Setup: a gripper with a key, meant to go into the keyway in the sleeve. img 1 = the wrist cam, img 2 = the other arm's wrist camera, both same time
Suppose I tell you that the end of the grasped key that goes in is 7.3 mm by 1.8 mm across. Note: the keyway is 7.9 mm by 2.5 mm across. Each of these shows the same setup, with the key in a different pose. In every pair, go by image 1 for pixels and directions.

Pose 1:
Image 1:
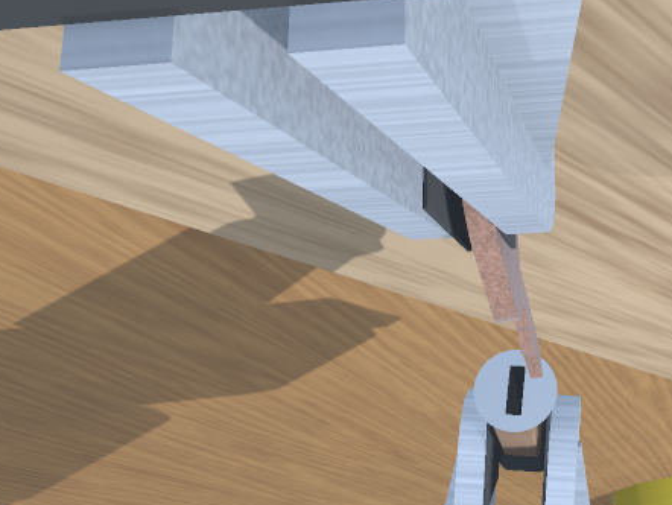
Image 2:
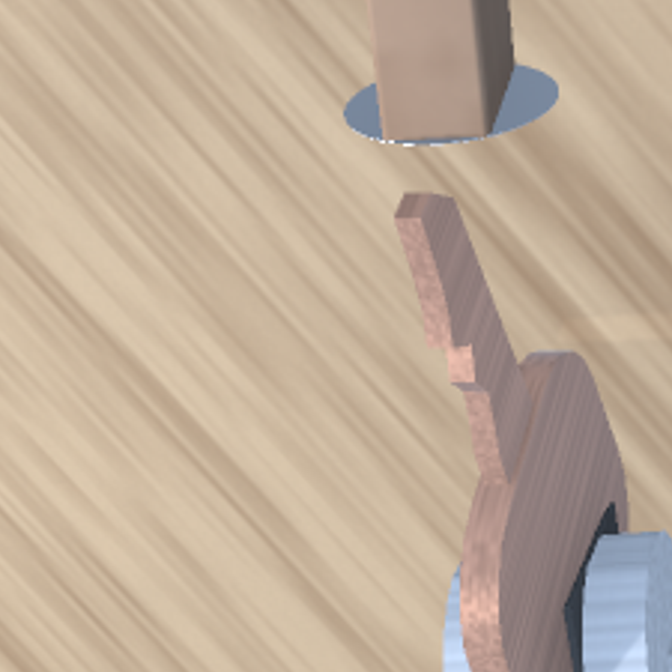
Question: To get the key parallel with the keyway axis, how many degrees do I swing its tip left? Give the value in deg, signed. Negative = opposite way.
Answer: 6.3

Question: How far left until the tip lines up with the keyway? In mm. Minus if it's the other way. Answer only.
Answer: 3.6

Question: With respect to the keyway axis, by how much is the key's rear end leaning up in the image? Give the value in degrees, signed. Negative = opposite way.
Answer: 18.9
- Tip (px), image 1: (536, 371)

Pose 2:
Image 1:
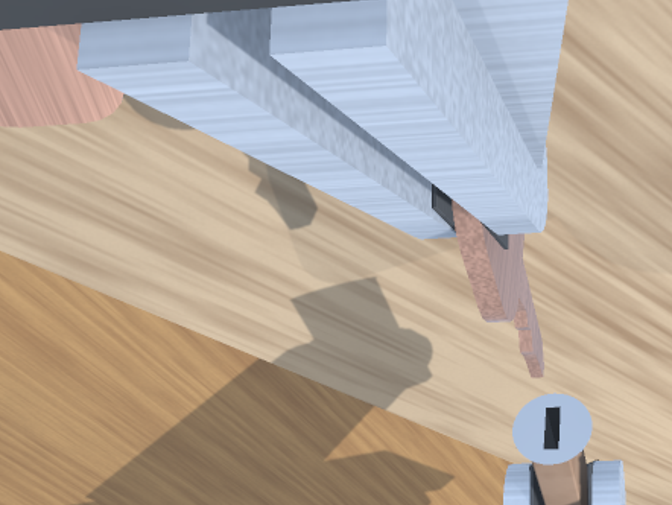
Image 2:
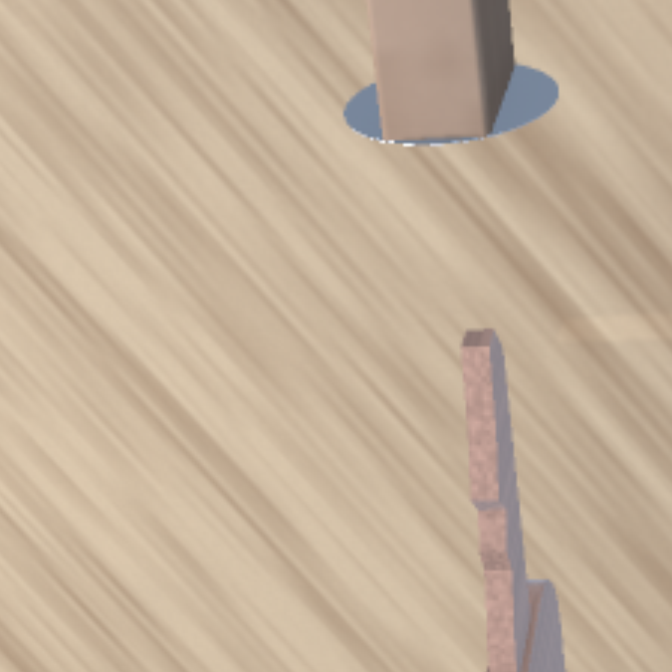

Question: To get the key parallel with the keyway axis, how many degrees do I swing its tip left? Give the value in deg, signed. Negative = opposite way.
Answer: 0.0

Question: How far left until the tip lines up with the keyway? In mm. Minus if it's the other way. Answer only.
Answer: 0.0

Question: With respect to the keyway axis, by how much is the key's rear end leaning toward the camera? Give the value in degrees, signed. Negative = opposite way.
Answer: 0.0
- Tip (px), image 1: (537, 371)
